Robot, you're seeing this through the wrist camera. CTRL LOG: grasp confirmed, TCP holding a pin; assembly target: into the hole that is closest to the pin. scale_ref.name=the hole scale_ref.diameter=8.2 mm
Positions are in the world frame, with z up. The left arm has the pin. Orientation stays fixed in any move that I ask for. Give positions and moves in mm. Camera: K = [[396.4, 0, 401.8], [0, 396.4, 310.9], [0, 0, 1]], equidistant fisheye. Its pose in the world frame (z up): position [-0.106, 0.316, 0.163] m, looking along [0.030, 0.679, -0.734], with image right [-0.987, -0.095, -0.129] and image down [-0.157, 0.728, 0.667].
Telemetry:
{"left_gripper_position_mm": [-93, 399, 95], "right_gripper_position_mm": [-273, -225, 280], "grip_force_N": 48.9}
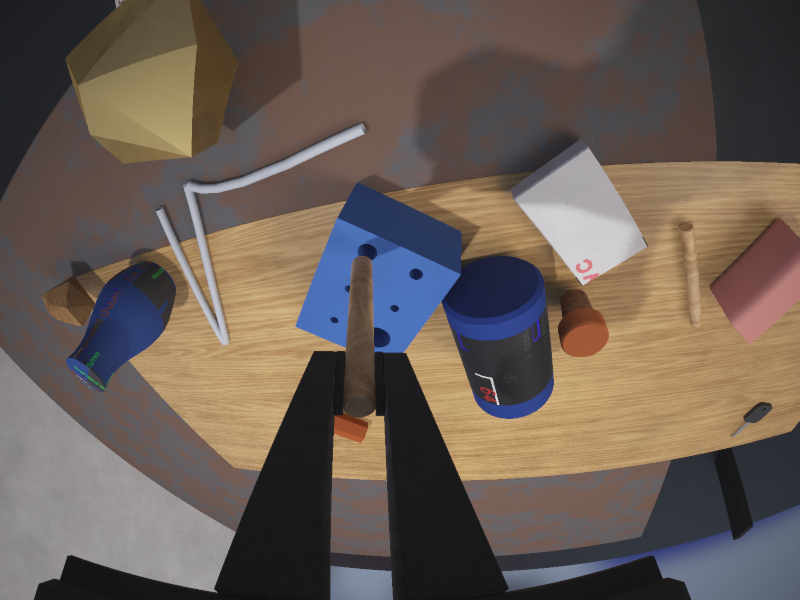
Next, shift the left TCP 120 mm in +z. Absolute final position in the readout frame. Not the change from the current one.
[-93, 399, 215]
